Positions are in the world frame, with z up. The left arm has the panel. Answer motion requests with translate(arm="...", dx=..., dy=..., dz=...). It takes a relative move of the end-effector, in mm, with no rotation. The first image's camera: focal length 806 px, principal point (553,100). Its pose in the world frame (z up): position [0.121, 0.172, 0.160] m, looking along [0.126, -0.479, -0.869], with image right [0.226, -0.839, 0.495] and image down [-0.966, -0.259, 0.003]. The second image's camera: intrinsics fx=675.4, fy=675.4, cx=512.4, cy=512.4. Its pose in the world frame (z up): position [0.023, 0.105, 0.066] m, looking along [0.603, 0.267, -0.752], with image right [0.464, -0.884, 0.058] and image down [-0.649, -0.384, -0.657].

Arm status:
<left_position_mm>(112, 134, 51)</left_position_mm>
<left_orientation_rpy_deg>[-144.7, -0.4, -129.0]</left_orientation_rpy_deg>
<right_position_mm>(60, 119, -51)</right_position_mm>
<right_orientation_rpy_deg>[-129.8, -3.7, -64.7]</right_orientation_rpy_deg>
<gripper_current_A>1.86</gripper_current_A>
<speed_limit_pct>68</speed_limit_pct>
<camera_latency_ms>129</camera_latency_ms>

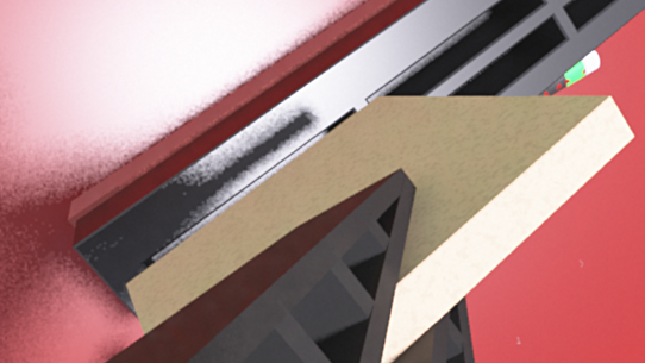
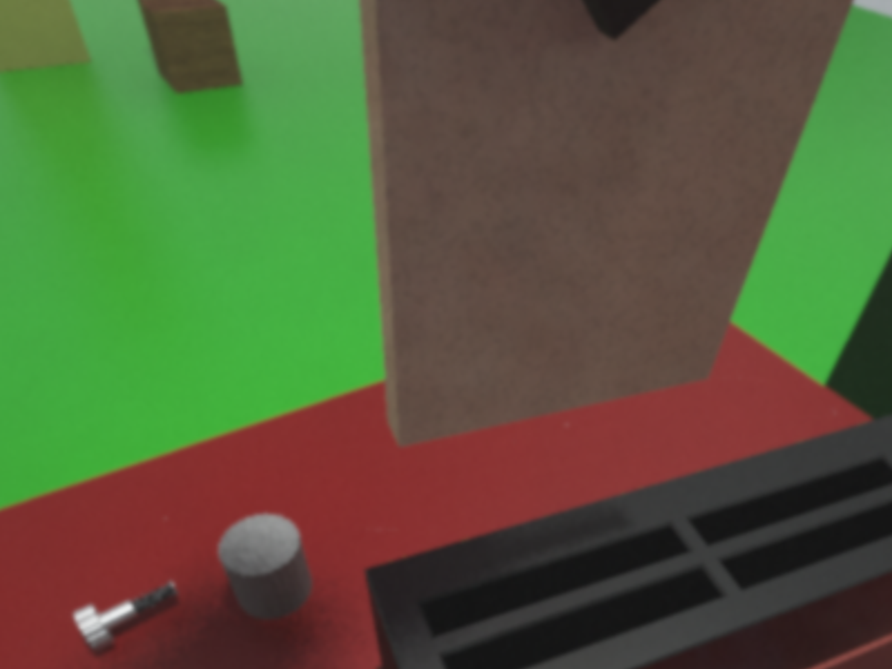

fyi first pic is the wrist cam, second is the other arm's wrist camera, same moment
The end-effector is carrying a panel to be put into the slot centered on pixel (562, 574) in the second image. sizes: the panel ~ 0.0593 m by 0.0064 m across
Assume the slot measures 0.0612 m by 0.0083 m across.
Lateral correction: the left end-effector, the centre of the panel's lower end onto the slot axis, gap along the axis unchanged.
translate(arm="left", dx=-3, dy=-8, dz=0)
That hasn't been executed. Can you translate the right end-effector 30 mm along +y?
translate(arm="right", dx=0, dy=30, dz=0)
